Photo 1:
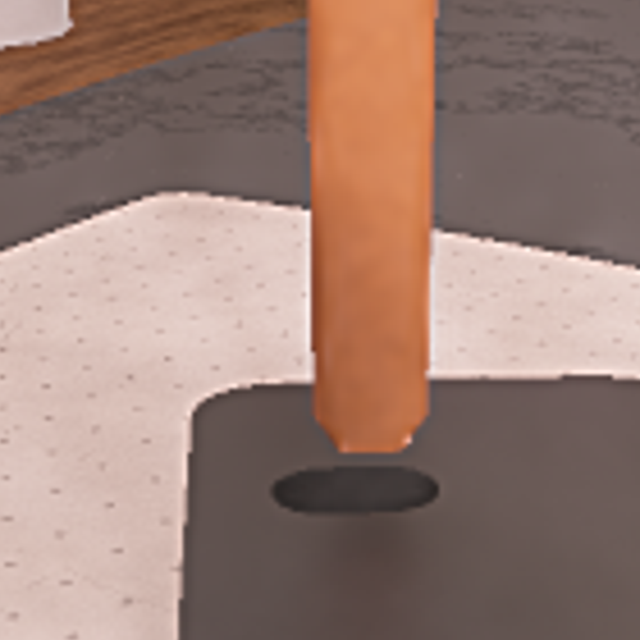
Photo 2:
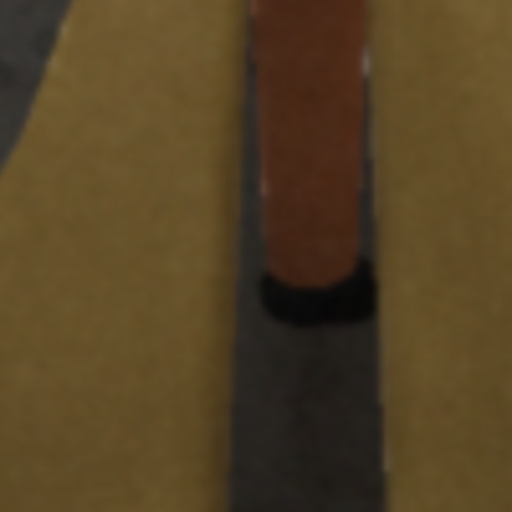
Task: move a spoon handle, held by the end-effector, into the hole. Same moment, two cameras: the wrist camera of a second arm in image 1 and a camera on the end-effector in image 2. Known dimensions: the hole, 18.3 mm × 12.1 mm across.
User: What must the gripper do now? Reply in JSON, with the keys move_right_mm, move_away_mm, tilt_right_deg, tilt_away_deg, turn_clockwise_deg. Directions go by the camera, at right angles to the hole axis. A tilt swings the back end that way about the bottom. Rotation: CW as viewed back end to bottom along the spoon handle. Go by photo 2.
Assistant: {"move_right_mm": 1.7, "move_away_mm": 0.6, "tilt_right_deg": 0, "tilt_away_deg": 0, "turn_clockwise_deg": 0}
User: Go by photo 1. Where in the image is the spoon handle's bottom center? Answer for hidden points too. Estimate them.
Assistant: [370, 445]
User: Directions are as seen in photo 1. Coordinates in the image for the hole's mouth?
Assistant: [355, 489]
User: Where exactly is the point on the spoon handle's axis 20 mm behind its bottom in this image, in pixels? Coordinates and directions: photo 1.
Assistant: [370, 268]
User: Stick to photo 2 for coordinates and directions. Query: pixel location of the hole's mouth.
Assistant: [323, 289]
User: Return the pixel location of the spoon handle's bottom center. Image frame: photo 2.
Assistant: [311, 275]
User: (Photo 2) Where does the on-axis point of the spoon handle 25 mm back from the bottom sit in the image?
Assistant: [310, 170]
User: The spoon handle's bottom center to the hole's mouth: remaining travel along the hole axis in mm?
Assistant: 4.9 mm
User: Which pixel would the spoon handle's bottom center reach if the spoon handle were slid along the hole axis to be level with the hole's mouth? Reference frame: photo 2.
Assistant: [311, 293]
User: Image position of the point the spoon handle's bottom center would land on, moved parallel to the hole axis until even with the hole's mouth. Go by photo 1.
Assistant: [370, 487]
